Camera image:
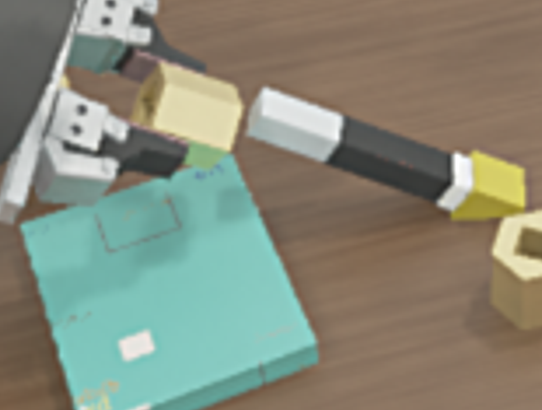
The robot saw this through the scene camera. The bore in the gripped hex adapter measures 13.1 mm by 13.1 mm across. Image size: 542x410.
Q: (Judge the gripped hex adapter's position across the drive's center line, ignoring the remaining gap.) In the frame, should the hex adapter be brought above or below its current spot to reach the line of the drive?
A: Above

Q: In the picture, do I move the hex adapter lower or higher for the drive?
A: Move it higher in the picture.

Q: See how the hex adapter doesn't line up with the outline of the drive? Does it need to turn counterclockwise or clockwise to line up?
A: counterclockwise

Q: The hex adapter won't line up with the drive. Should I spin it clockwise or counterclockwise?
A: Spin it 8.3° counterclockwise.

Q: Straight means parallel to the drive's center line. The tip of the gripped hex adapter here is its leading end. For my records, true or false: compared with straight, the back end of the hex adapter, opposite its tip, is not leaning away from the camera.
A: True

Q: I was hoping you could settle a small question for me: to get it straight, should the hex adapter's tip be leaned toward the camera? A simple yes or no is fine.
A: Yes
